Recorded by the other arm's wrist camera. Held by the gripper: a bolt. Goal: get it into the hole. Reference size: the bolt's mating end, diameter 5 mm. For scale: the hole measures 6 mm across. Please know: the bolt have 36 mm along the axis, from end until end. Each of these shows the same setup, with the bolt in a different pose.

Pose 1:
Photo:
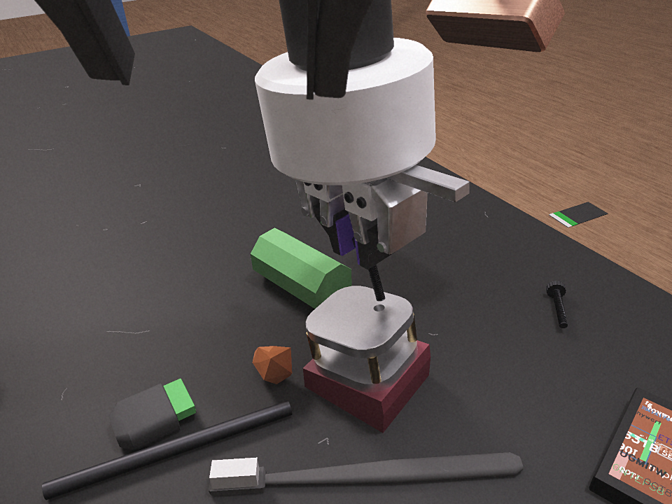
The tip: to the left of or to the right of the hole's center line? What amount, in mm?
2 mm right

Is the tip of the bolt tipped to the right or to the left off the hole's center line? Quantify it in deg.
6 degrees right

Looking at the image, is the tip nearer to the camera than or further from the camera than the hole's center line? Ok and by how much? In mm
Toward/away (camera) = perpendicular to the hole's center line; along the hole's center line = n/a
1 mm further
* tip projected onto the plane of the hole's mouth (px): [382, 306]

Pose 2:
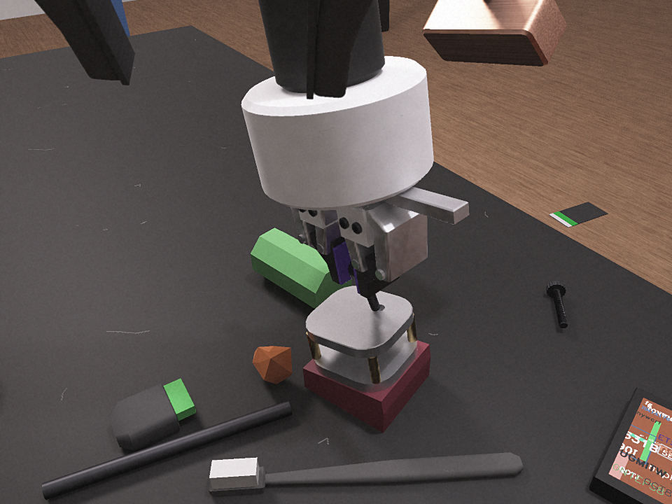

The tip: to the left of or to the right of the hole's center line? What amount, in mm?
2 mm left

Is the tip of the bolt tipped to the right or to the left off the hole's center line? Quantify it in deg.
7 degrees right

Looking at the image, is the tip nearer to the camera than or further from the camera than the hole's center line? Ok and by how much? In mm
2 mm nearer
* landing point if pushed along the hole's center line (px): [376, 310]

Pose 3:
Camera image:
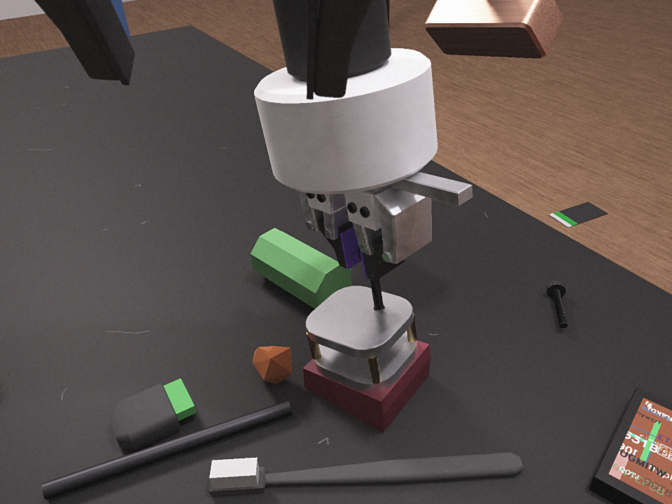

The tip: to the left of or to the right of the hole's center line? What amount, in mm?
0 mm

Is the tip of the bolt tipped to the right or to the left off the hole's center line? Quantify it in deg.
0 degrees

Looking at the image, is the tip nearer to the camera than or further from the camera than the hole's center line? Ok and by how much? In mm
0 mm
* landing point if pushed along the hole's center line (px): [379, 307]

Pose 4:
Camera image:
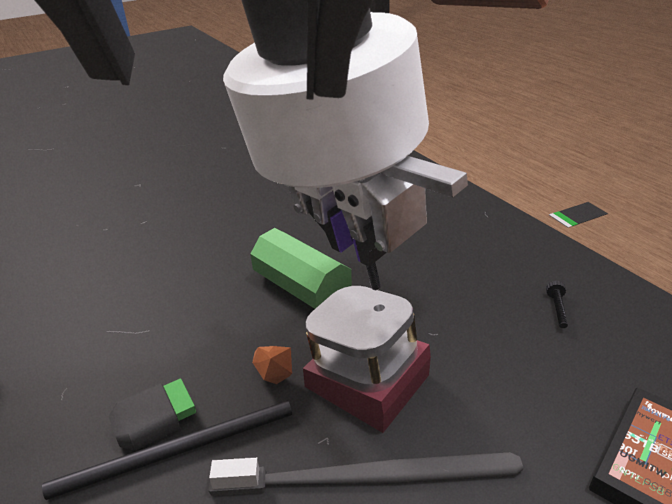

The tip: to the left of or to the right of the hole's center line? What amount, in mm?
0 mm

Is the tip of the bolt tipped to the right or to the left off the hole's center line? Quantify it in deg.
3 degrees right

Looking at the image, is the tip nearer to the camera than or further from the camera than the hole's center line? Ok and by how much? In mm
4 mm nearer
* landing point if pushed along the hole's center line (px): [380, 312]

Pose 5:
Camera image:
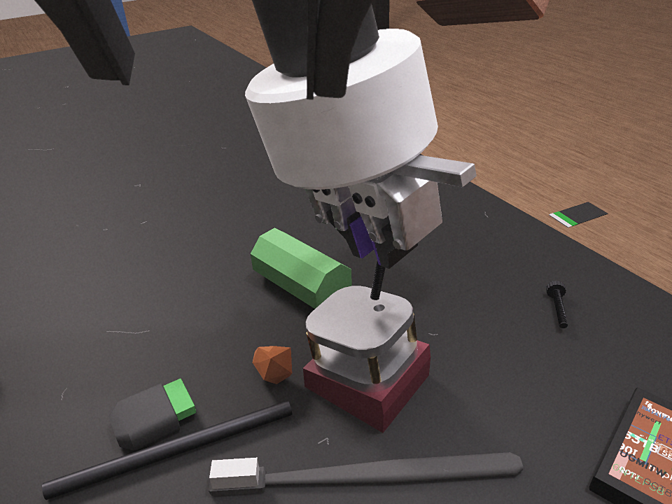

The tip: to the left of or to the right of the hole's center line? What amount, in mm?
2 mm left

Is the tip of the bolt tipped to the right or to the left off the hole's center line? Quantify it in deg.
18 degrees left

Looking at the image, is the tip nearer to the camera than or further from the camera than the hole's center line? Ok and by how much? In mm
1 mm nearer
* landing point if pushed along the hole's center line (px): [376, 309]

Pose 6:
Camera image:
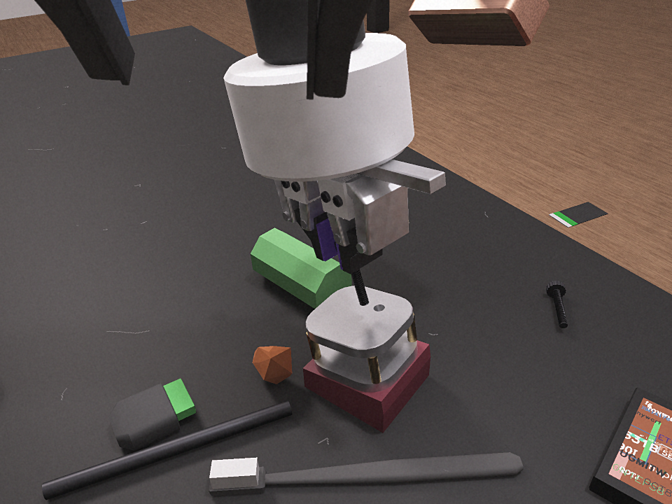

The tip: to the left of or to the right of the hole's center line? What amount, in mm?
7 mm left

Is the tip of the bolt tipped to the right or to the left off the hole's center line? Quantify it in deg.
6 degrees right

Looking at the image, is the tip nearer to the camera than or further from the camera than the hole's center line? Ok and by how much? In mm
7 mm nearer
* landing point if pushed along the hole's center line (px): [367, 317]

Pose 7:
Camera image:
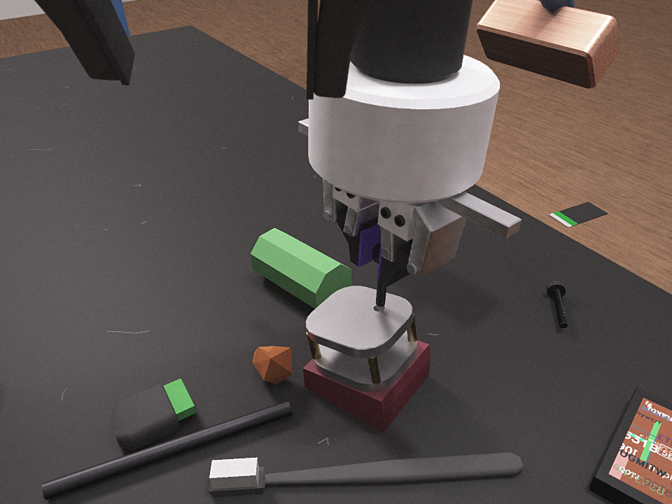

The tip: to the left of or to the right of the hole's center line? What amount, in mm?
1 mm right

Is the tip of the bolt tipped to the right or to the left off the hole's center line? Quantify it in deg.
10 degrees left

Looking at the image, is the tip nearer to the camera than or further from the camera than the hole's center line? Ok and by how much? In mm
1 mm nearer
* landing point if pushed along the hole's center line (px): [381, 308]
